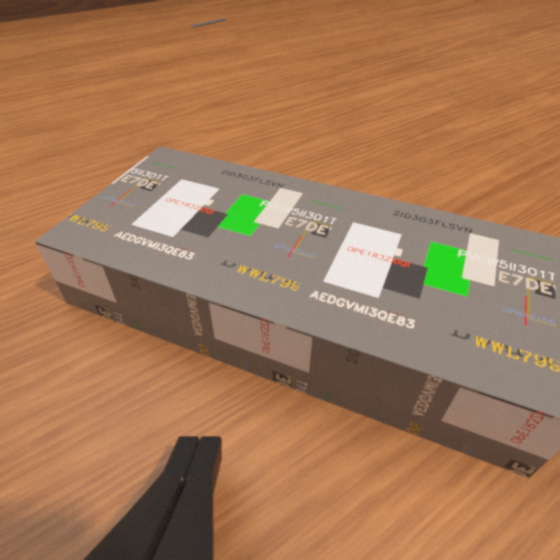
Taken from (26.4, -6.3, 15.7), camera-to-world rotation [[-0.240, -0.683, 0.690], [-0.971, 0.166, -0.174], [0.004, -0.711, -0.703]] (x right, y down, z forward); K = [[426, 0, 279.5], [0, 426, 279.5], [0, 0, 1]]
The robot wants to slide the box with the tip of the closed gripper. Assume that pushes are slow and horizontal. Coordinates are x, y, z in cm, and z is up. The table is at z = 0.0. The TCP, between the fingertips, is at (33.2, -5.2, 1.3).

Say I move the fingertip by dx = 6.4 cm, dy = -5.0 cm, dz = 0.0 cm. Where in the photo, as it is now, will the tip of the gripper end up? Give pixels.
(291, 291)

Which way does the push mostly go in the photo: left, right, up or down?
up

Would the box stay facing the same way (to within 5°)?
Yes.
